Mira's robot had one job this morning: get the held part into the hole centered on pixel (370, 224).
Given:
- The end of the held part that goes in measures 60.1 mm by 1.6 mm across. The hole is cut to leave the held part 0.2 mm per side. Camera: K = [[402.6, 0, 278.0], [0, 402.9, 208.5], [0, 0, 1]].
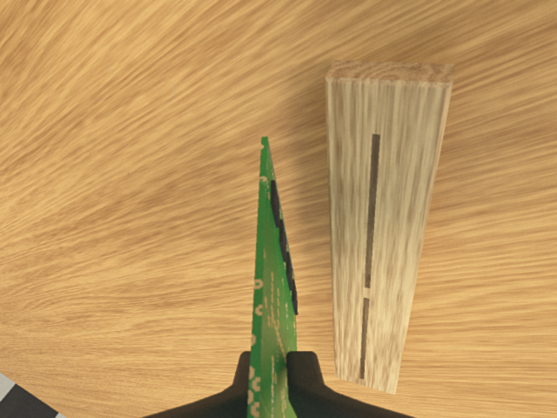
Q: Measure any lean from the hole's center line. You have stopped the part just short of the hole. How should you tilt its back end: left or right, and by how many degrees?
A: Left, 21°
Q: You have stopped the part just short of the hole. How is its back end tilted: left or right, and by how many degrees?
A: Right, 21°
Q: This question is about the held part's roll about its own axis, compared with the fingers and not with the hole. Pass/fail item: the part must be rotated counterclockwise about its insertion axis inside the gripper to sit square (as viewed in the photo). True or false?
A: False
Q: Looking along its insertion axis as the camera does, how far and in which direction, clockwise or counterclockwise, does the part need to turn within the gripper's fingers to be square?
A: It needs to turn 8° clockwise in the fingers.
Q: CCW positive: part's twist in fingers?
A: +8°
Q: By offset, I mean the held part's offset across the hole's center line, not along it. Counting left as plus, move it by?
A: -25 mm
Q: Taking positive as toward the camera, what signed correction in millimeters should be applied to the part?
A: +6 mm
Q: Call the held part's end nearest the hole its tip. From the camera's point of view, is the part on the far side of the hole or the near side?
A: The far side
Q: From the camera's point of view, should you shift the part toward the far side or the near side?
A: The near side
